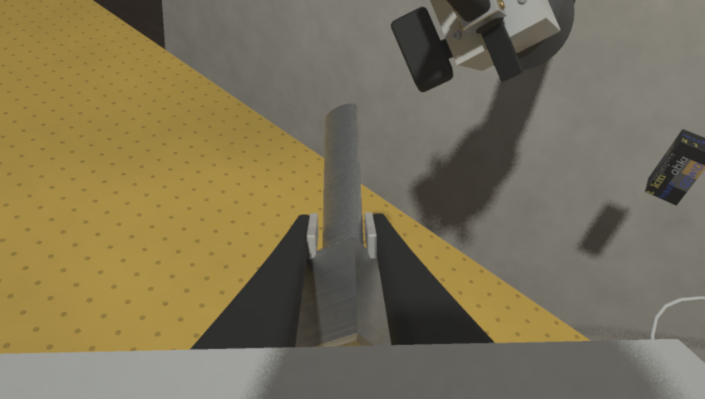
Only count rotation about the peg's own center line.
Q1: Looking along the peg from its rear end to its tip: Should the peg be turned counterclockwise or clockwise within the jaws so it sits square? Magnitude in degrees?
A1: 32 degrees clockwise
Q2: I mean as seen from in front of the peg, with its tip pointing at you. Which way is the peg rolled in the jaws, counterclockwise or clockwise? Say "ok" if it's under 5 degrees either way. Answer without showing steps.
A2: Clockwise
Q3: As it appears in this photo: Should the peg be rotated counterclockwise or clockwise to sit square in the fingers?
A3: Clockwise
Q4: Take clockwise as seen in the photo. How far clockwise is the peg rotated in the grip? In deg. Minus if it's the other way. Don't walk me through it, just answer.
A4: -32
